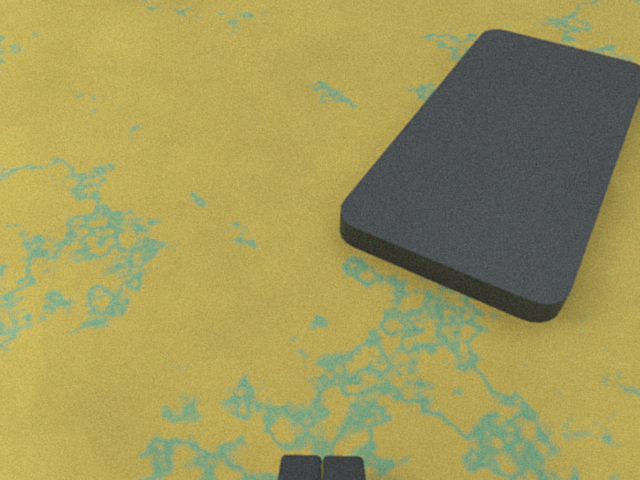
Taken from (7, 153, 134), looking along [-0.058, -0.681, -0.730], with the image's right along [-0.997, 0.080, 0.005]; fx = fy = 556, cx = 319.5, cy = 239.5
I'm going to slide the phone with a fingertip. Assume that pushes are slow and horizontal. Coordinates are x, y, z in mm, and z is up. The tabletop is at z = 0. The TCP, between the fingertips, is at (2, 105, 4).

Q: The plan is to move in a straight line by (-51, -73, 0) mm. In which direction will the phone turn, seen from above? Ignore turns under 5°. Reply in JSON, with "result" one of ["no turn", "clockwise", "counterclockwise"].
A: {"result": "no turn"}

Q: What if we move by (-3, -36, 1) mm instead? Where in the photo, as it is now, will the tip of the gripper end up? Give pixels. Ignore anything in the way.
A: (323, 337)

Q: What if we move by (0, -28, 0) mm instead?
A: (313, 365)

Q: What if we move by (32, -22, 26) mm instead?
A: (166, 338)
